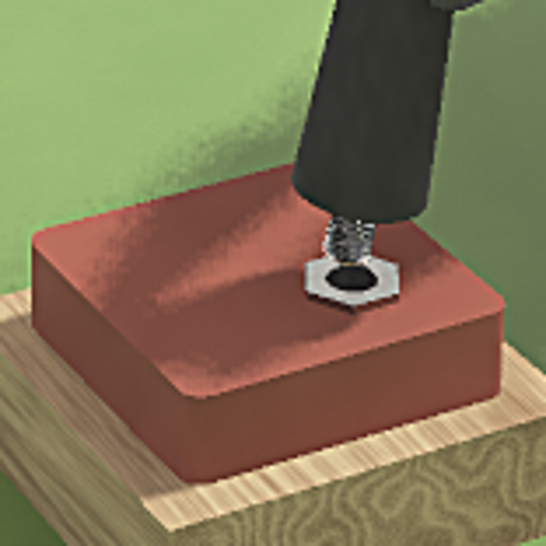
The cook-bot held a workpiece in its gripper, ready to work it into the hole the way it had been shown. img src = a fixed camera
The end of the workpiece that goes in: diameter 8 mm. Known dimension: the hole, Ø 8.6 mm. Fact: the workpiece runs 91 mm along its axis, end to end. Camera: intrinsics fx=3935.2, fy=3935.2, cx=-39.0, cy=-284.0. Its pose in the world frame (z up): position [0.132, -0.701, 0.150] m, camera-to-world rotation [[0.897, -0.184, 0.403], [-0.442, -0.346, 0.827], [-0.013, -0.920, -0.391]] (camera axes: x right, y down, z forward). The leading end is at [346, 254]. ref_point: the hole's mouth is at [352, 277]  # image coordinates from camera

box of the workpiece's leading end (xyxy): [323, 242, 369, 265]
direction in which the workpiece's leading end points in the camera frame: [-0.14, 0.92, 0.36]

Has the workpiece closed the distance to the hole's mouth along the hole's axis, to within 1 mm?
no
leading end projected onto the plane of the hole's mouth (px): [345, 284]
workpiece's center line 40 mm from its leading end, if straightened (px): [353, 39]

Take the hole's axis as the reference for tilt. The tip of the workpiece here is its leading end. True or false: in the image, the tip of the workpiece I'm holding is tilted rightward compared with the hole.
False

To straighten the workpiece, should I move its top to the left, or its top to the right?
Top to the left

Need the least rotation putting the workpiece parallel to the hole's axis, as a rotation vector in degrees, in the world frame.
[-2, -8, 0]

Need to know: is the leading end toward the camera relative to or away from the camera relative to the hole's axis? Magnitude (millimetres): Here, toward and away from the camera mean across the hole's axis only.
toward, 2.1 mm

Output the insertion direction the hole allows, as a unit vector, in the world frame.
[0.00, 0.00, -1.00]
